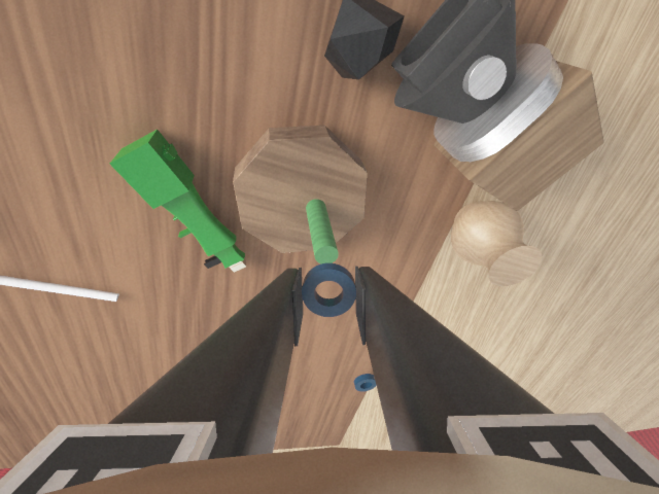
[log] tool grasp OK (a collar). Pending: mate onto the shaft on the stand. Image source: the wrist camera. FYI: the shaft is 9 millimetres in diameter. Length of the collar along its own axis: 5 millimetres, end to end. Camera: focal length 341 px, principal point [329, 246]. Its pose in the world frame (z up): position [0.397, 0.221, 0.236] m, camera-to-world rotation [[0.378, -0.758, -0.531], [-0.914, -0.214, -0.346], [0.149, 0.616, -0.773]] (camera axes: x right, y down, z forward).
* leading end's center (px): [329, 286]
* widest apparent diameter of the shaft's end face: 24 px
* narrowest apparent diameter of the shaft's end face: 18 px
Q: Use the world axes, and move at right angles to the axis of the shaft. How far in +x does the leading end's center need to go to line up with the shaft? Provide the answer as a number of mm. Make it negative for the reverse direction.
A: 2.9
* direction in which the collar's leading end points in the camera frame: [0.01, -0.37, 0.93]
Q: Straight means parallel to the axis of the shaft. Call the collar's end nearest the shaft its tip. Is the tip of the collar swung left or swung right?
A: It's swung right.
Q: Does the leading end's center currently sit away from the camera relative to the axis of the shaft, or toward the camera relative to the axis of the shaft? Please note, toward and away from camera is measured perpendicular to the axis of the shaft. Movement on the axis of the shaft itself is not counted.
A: away
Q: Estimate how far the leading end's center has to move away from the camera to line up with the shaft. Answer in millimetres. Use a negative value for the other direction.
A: -2.5
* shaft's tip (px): [326, 255]
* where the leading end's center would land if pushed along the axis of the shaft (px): [323, 261]
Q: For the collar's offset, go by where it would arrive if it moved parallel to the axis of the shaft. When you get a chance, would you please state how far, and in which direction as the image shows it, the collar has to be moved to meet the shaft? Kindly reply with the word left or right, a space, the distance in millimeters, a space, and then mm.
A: right 1.5 mm
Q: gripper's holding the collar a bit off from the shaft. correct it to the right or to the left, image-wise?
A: to the right
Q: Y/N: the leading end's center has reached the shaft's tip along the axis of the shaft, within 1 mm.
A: no
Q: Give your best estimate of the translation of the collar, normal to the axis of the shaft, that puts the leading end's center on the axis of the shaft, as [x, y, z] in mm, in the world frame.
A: [2.9, 0.0, 0.0]
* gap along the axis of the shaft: 13.5 mm
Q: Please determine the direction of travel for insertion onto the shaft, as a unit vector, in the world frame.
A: [0.00, 0.00, -1.00]
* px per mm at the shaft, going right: 2.7
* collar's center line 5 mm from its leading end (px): [328, 293]
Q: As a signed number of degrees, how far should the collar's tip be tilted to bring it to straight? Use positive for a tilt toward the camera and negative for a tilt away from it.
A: +18°
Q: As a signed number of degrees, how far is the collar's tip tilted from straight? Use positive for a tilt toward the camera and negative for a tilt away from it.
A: -18°
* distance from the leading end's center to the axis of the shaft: 2.9 mm
